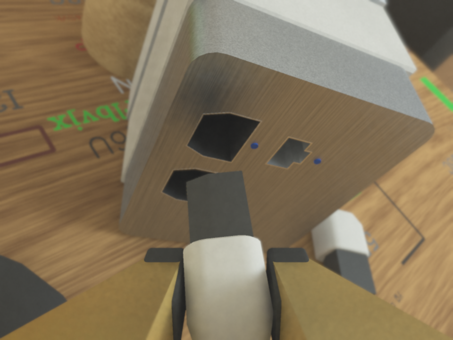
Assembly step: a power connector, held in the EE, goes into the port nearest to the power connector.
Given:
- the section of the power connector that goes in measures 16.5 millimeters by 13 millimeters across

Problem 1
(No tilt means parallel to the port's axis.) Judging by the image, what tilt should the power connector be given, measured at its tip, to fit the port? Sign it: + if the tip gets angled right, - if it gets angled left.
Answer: 3°

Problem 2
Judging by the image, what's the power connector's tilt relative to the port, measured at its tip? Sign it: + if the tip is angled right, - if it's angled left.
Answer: -3°

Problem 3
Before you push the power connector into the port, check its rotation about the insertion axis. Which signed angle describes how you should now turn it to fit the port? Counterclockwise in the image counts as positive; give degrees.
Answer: -24°

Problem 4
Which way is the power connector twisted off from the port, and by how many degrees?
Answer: Counterclockwise, 24°

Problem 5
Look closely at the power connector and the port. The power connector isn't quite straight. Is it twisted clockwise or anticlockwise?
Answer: anticlockwise

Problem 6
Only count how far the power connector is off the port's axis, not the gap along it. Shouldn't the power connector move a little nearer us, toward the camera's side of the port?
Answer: Yes

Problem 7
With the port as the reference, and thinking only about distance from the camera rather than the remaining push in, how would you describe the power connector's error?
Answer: Further from the camera than the target

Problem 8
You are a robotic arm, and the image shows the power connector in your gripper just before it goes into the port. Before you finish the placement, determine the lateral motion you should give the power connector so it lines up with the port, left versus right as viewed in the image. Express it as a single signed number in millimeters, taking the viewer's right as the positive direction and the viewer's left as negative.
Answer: +2 mm

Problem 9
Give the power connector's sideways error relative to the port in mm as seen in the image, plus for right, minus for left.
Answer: -2 mm
